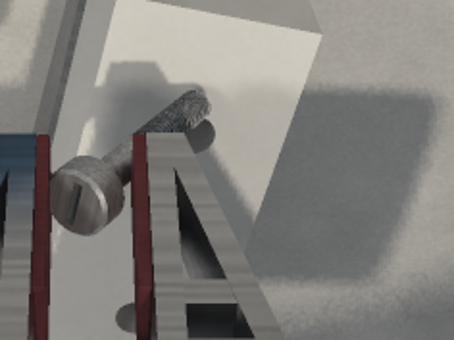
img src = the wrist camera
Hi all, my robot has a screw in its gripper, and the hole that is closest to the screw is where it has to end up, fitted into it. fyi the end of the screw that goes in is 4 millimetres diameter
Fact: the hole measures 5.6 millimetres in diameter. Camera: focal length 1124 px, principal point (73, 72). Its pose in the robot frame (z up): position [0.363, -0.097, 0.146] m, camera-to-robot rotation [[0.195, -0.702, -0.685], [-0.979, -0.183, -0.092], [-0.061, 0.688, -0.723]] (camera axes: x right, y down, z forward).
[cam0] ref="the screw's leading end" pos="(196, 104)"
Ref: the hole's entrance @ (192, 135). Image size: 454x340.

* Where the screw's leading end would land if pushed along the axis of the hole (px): (195, 95)
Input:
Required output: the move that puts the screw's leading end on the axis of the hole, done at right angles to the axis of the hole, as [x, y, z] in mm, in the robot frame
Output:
[-5.4, -1.2, 1.4]
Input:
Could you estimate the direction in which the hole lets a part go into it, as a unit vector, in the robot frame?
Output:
[-0.25, 0.00, -0.97]
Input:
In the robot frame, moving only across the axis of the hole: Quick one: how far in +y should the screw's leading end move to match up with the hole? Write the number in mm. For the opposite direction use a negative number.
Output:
-1.2
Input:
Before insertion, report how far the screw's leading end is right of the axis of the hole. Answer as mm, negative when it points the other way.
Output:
+1.0
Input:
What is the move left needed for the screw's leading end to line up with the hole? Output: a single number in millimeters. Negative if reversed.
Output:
+1.0
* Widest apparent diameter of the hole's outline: 45 px
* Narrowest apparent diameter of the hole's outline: 37 px
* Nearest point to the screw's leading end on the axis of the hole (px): (194, 144)
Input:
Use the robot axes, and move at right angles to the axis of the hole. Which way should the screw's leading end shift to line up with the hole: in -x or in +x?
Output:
-x
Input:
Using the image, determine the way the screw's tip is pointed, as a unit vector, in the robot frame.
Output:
[-0.17, -0.54, -0.83]
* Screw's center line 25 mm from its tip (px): (84, 195)
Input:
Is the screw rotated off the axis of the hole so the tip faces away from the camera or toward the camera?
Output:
Away
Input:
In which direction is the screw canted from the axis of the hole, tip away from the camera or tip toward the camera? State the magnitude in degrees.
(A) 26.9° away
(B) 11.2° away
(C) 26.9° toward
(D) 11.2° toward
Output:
B
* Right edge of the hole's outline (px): (215, 131)
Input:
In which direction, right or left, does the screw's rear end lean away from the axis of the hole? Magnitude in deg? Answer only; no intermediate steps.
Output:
Left, 30.8°
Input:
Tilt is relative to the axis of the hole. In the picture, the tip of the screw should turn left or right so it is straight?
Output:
left
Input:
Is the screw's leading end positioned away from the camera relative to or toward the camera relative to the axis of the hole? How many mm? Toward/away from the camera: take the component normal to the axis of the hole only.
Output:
Toward, 5.7 mm
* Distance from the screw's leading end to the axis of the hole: 5.7 mm
